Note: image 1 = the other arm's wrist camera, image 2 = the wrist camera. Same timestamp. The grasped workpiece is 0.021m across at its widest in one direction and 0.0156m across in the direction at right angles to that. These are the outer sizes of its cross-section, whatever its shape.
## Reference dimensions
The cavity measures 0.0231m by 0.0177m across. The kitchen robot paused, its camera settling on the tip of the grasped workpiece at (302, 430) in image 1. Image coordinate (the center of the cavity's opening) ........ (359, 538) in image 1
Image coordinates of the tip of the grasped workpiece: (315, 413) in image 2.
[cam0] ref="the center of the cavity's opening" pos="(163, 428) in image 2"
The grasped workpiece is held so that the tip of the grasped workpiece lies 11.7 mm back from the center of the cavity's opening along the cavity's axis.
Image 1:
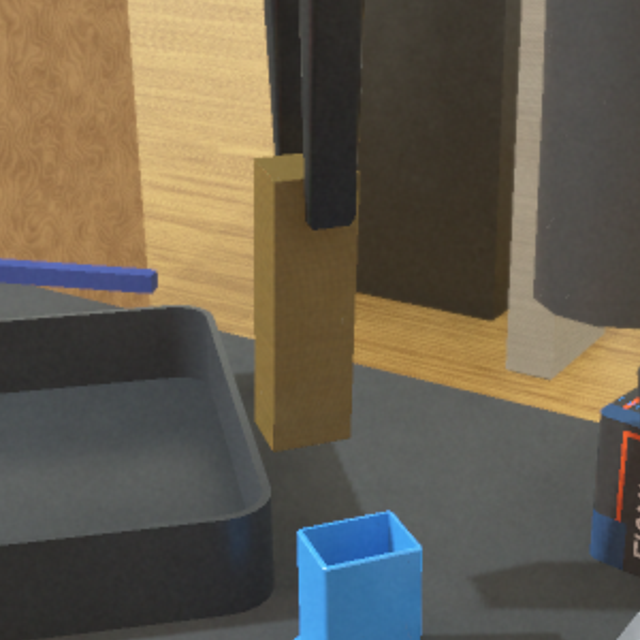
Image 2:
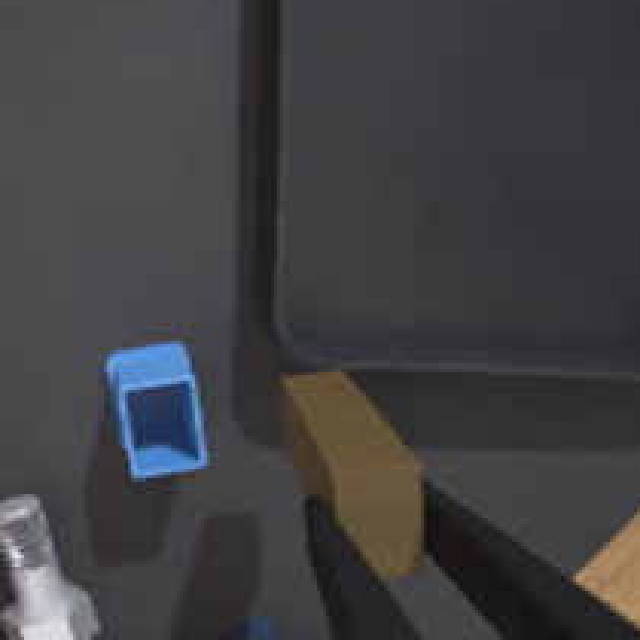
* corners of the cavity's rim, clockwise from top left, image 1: (301, 530), (388, 512), (417, 546), (327, 566)
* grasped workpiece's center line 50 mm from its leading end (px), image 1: (304, 255)
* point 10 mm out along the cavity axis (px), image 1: (358, 502)
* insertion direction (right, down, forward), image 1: [0.00, 0.90, 0.43]
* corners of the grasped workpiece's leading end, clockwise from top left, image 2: (280, 377), (341, 369), (348, 448), (288, 456)
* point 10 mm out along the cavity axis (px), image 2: (166, 438)
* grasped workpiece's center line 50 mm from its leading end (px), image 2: (354, 480)
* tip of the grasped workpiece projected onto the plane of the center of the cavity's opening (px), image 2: (303, 402)
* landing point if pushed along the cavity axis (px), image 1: (303, 470)

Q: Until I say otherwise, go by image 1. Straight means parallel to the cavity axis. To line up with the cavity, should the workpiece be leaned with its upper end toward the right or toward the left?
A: Its upper end should be leaned toward the left.

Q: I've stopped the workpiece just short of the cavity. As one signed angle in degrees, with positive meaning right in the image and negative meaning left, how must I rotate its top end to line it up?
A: -2°

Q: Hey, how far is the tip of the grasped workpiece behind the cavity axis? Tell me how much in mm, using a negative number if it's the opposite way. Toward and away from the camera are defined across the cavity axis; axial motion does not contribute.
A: 35.5

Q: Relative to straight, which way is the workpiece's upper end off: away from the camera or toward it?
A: Its upper end is off toward the camera.

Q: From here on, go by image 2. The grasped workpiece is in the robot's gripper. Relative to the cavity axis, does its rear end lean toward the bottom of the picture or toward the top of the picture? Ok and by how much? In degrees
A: down, 1°
